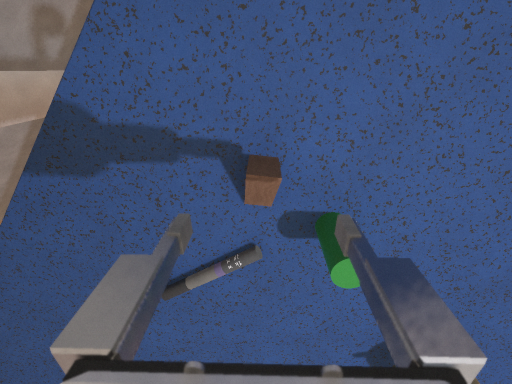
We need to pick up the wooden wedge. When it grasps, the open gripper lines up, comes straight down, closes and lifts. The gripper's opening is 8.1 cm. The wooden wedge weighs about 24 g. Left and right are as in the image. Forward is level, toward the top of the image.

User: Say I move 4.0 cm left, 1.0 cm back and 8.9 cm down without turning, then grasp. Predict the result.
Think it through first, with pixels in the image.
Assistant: Open fingertips: [175, 176] and [263, 176]
Their height above the table: 2.0 cm
Way in: a finger hits the wooden wedge at [270, 182].
Answer: A finger hits the wooden wedge on the way in.

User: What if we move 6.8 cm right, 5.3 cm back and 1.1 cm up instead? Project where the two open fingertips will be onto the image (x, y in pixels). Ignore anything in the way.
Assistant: [306, 305] and [439, 308]

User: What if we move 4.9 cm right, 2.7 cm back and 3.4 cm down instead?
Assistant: [274, 228] and [386, 229]

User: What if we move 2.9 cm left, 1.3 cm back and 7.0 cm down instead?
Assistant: [181, 188] and [276, 189]

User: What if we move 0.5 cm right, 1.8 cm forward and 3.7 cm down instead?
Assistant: [210, 170] and [332, 170]

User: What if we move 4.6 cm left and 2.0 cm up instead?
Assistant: [89, 244] and [252, 246]

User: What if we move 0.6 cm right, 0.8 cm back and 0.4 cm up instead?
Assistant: [202, 238] and [347, 239]

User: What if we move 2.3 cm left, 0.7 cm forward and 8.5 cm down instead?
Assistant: [189, 160] and [283, 160]

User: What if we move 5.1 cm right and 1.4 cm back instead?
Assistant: [280, 244] and [421, 245]
